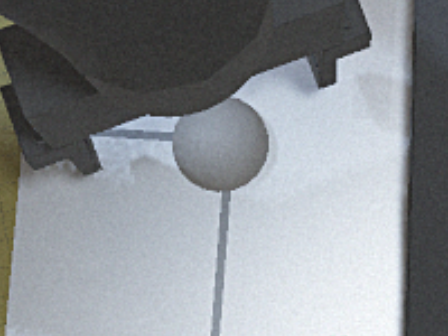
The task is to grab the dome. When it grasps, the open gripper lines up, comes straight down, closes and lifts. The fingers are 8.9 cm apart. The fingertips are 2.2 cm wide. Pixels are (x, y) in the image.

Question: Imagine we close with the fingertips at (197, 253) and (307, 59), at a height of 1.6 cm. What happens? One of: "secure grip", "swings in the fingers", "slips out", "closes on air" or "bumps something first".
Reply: slips out
